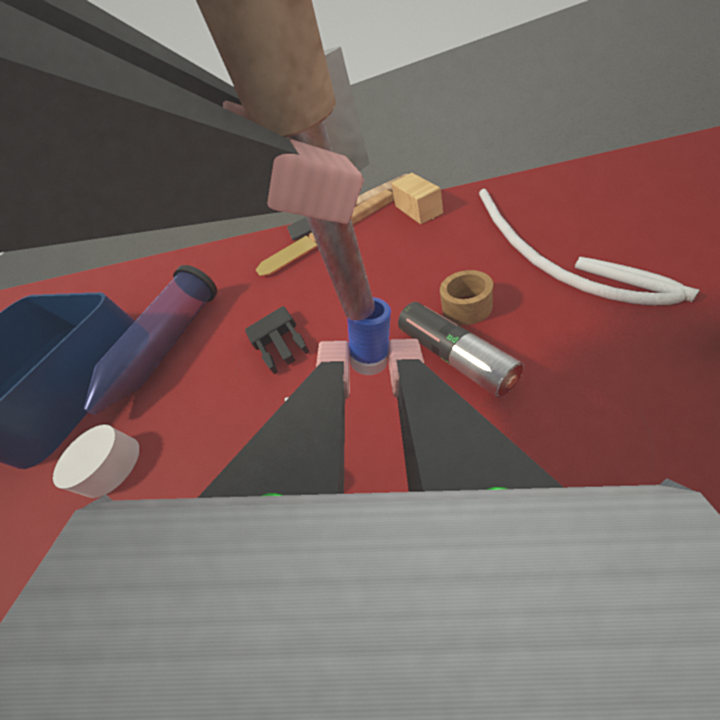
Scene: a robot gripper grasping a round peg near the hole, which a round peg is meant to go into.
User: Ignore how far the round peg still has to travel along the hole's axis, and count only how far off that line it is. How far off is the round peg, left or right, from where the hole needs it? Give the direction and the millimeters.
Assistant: 2.9 mm left
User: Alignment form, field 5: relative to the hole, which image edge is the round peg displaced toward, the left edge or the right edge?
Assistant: Left edge
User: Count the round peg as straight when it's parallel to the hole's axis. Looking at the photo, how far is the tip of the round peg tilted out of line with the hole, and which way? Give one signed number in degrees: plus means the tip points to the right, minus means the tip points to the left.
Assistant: 12°
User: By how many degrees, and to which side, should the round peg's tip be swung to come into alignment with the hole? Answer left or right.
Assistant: 12 degrees, left
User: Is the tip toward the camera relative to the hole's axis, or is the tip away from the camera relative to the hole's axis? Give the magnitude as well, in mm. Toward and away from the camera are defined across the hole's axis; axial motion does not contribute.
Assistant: toward, 1.2 mm
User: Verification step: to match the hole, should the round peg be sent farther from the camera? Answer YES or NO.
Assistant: YES
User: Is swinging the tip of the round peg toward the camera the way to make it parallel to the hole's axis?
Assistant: yes
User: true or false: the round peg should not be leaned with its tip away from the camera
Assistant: true
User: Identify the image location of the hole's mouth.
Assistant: (368, 309)
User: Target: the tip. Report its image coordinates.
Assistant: (359, 308)
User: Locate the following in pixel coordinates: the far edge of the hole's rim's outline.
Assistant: (368, 299)
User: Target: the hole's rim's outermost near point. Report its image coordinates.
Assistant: (369, 319)
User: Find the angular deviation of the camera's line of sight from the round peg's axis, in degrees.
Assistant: 44°
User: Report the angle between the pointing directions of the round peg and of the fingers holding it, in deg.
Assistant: 55°
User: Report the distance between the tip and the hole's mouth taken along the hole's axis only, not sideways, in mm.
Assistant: 1.4 mm
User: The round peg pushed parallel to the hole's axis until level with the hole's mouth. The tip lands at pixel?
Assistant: (359, 312)
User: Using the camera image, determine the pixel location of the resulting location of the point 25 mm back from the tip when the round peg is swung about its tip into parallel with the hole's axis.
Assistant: (357, 226)
